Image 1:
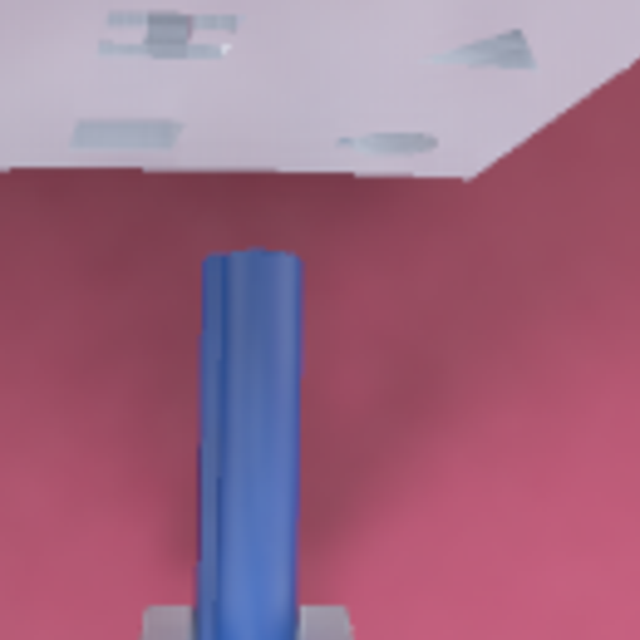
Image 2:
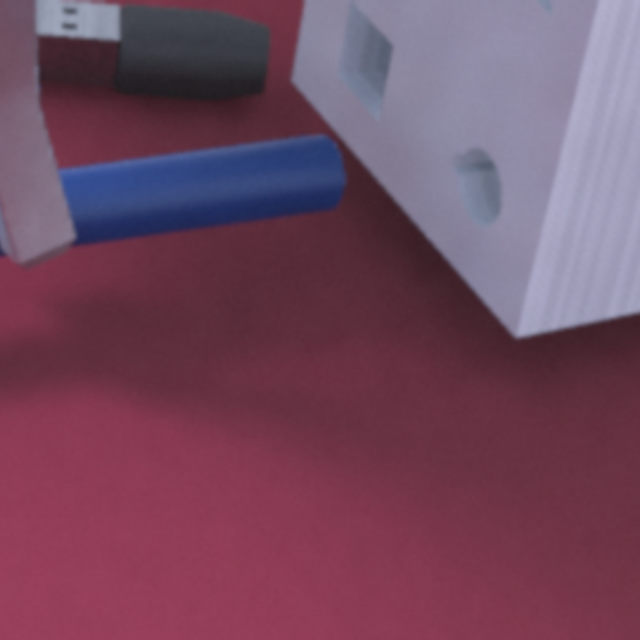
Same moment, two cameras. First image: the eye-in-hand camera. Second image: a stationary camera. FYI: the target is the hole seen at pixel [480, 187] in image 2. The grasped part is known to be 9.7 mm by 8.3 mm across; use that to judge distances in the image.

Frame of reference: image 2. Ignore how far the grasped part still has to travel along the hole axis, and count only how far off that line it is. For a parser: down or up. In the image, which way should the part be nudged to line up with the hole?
down
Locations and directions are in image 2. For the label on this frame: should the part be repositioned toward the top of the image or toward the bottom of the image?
Bottom
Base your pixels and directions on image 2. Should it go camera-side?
Yes.
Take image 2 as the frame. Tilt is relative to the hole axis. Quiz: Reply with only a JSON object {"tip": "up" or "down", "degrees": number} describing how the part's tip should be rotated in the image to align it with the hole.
{"tip": "up", "degrees": 3}
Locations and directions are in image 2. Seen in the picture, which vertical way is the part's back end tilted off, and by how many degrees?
Up, 3°
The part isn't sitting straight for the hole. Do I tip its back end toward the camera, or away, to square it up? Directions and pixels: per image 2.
Toward
